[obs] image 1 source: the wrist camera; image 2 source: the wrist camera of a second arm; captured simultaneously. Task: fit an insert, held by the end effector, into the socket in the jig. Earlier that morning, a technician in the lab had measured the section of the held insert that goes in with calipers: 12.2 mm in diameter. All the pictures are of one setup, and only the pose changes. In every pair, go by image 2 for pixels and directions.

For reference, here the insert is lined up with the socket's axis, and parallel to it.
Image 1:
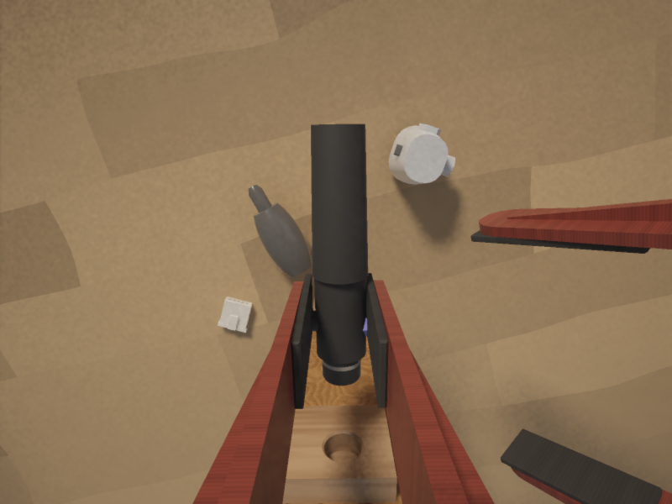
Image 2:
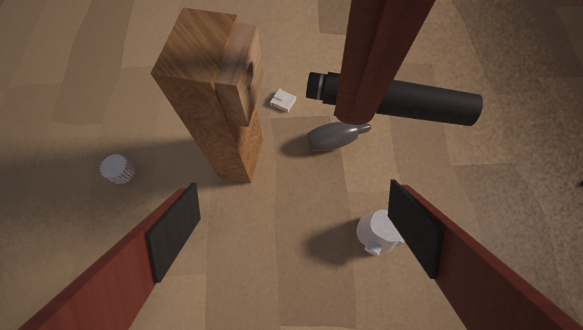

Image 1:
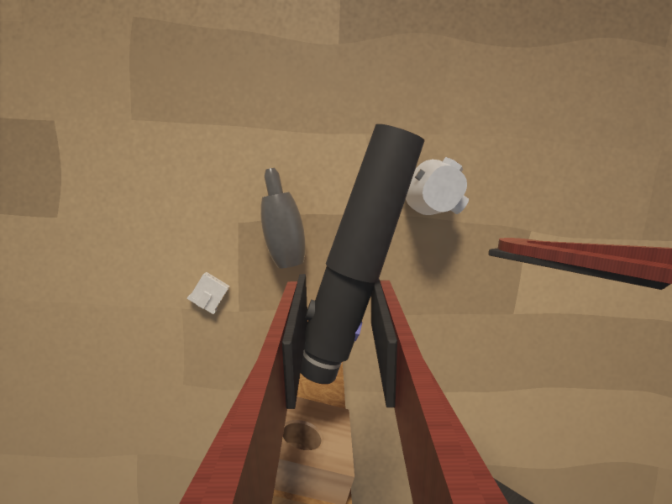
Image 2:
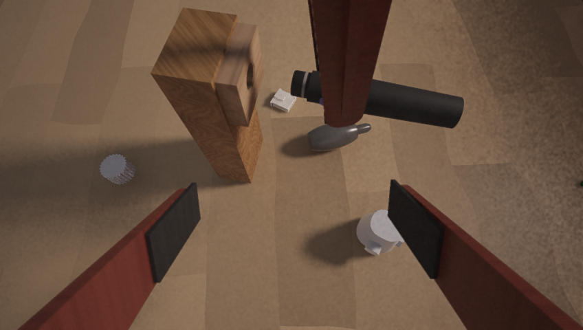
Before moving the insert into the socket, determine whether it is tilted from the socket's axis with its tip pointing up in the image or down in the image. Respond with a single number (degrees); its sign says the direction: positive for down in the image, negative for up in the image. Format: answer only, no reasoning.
-2
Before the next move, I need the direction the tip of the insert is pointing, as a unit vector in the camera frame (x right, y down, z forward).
[-0.97, -0.21, 0.11]

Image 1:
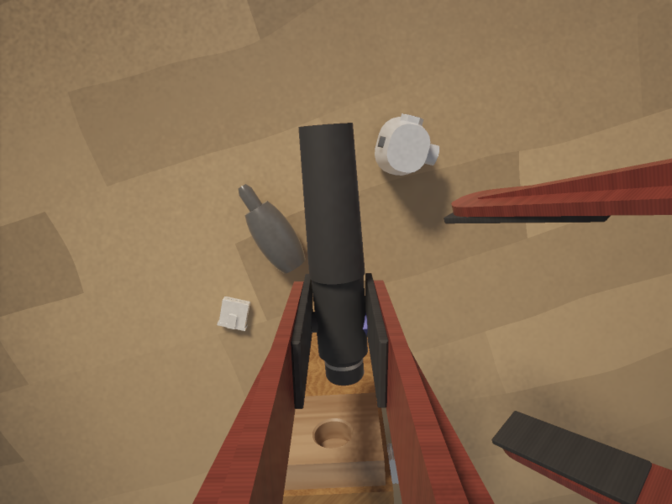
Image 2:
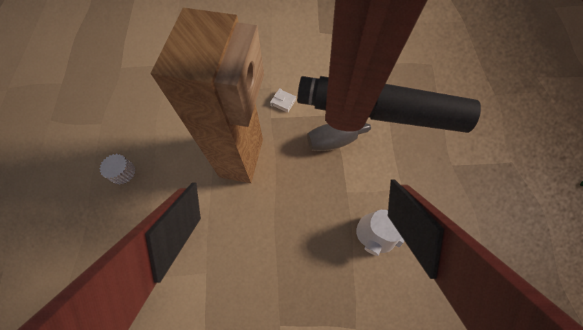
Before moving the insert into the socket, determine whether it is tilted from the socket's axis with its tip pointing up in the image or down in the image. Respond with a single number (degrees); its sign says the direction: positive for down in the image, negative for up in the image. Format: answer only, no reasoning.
0
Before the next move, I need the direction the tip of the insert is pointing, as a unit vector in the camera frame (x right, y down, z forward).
[-0.98, -0.18, 0.09]
